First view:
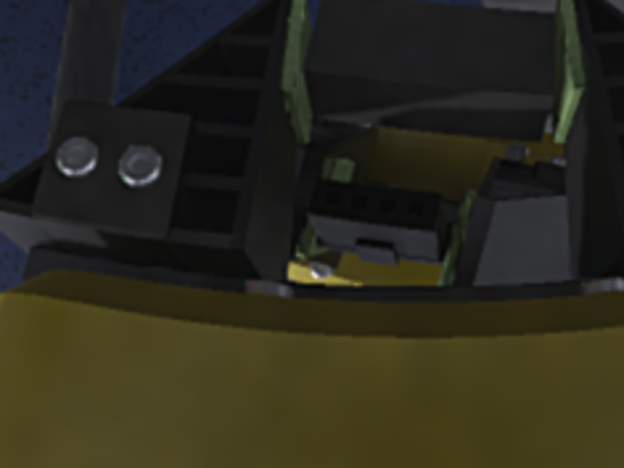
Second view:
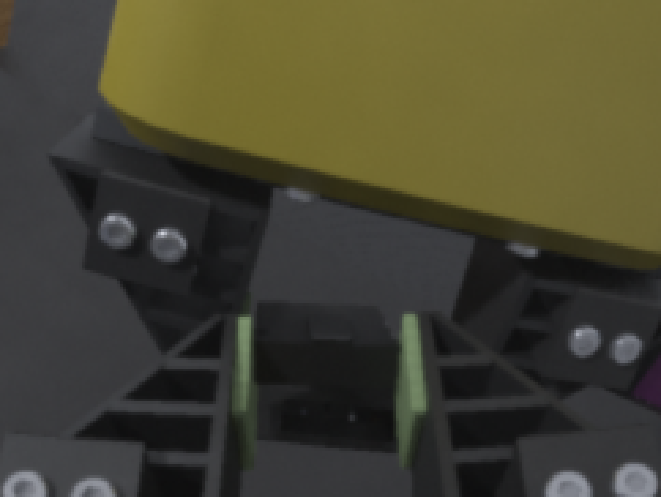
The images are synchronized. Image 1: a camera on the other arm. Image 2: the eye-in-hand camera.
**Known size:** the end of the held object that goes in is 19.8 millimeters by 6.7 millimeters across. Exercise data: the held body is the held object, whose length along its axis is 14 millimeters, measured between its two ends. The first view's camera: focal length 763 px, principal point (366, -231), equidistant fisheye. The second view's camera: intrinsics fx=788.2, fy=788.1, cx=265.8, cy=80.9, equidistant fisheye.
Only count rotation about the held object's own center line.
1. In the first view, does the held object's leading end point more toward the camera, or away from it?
toward
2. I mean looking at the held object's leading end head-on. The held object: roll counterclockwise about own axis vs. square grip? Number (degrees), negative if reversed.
+6
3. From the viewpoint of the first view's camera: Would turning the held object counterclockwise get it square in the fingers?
no
